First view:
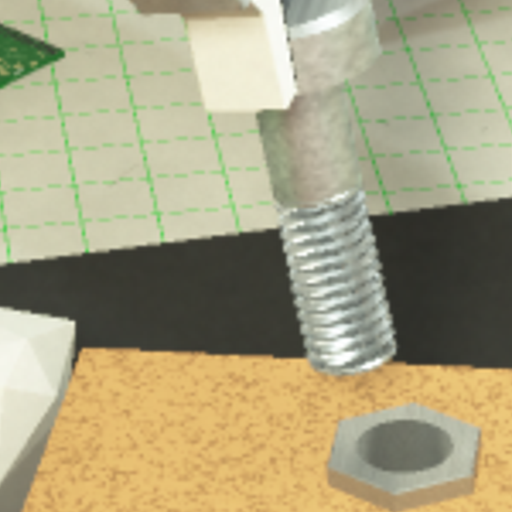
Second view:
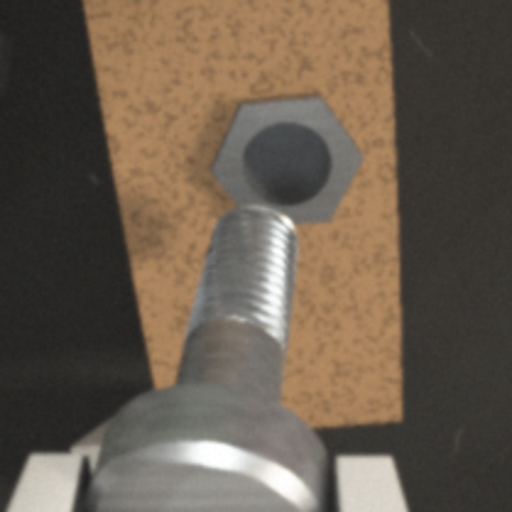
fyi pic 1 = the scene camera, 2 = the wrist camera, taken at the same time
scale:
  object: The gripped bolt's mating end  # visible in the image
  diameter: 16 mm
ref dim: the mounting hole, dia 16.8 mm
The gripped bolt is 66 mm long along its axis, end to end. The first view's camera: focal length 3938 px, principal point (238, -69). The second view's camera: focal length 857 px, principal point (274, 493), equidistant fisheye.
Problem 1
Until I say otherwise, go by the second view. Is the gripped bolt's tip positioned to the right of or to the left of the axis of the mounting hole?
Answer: left
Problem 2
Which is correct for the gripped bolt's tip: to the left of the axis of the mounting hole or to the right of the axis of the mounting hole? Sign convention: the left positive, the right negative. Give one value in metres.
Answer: 0.0061
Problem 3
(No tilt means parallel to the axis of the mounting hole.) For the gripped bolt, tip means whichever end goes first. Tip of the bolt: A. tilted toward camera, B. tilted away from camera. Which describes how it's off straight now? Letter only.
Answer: A
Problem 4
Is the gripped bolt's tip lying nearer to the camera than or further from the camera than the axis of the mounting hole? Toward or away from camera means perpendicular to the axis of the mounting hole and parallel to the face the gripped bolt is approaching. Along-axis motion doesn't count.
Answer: further
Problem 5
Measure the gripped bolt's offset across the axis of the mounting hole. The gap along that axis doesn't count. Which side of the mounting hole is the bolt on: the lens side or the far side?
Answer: the far side
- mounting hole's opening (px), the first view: (404, 446)
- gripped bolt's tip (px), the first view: (353, 358)
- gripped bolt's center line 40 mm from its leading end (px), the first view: (308, 145)
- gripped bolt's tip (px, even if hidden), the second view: (255, 239)
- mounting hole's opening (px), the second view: (286, 164)
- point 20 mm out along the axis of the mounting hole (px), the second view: (289, 199)
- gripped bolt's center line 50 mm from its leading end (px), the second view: (218, 442)
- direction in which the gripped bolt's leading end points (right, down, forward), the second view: [0.08, -0.77, 0.64]
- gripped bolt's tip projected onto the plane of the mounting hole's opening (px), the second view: (255, 214)
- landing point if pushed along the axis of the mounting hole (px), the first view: (354, 422)
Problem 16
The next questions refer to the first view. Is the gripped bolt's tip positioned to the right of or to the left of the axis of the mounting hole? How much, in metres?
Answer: left, 0.0085 m
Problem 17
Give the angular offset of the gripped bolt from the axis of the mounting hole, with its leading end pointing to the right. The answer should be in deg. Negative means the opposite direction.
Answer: 9.4
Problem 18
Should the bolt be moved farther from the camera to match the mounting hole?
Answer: No
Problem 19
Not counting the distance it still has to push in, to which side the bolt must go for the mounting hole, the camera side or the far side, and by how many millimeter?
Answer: To the camera side, 8.0 mm.
